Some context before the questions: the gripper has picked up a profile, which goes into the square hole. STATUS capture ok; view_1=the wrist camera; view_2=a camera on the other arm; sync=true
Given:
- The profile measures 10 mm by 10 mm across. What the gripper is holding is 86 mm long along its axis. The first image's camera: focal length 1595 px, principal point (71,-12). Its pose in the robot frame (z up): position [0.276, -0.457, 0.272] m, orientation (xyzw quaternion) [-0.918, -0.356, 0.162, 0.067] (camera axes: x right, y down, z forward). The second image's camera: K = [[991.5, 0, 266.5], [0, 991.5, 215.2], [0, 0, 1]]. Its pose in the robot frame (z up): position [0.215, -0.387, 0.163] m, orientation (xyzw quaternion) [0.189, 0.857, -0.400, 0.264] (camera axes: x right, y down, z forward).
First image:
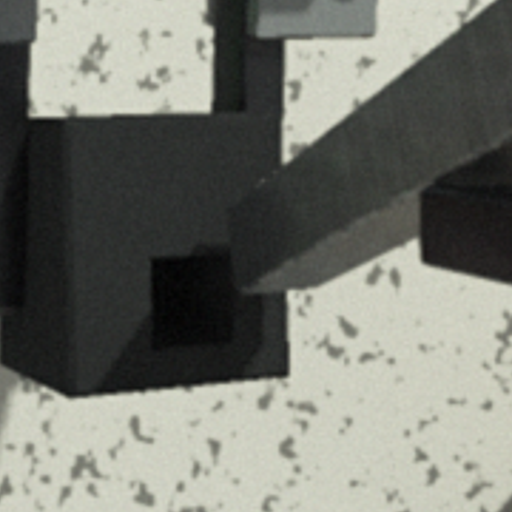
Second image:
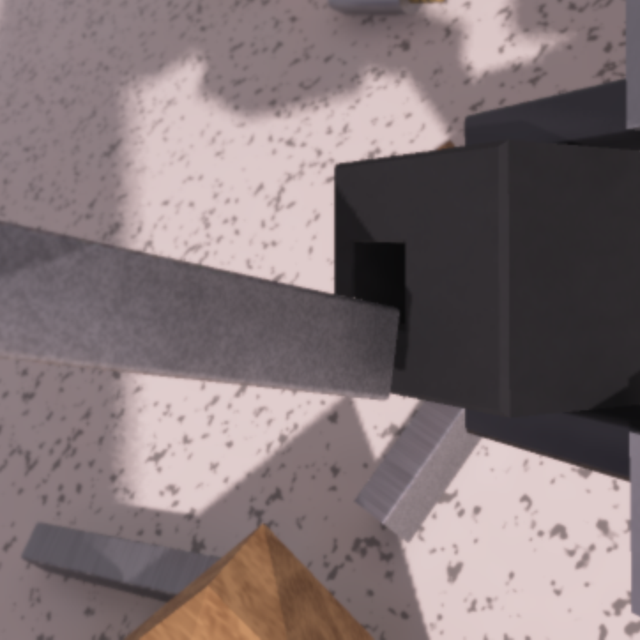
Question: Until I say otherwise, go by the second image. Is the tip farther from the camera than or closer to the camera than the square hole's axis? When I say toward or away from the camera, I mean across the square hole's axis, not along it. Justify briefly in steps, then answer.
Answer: The second image: tip at (358,350), square hole at (376,285)
The first image: tip at (272,247), square hole at (193,301)
Let g be the gap along the axis, d the offset away from the second image's camera, and s the offset downward in the second image
s ≈ 7.3 mm
In the second image it looks 2.2 mm out along the axis: 0.81 g + 0.59 d - 0.02 s = 2.2
In the first image it looks -8.2 mm across the axis (down is positive): 0.93 d - 0.37 s = -8.2
Solving: g = 7.2 mm, d = -5.9 mm
Answer: closer

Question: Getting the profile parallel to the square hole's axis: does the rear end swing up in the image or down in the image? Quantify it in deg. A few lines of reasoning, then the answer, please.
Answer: Tip at (358,350)
30 mm back along its center line: (147,315)
If it were straight, that would be at (99,363)
The difference has a component of 47.4 px up in the image
At about 10.95 px/mm, that's 47.4 / 10.95 = 4.3 mm
Its rear end leans asin(4.3 / 30) = 8° that way, so its tip points down in the image
Answer: down, 8°

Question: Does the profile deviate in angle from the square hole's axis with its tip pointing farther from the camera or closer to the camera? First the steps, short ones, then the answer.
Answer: If it were straight, the profile would be seen about 55° from end-on
It's seen about 39° from end-on
Its rear end leans 55 - 39 = 16° closer to the camera, so its tip points farther from the camera
Answer: farther

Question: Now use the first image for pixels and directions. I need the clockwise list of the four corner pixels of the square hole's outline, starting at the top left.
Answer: (151,259), (231,253), (234,342), (154,349)

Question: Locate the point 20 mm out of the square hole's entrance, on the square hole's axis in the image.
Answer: (273,323)

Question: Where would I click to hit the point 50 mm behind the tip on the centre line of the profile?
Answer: (441,141)

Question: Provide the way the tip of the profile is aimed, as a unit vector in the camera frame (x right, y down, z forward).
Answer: [-0.17, 0.33, 0.93]

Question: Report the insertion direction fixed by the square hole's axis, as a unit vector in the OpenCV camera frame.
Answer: [-0.35, 0.07, 0.93]

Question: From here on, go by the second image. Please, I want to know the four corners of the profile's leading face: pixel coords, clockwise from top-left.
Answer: (329,302), (400,307), (389,401), (318,390)

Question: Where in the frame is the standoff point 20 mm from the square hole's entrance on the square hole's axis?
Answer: (228,287)

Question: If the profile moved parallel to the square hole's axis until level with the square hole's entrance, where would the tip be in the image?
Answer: (410,347)

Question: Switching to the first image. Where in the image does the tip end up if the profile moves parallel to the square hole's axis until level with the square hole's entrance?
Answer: (244,242)

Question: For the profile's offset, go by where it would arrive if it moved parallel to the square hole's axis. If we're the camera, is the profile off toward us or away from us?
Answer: away from us

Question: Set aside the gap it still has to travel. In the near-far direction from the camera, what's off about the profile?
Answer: It's too far from the camera.
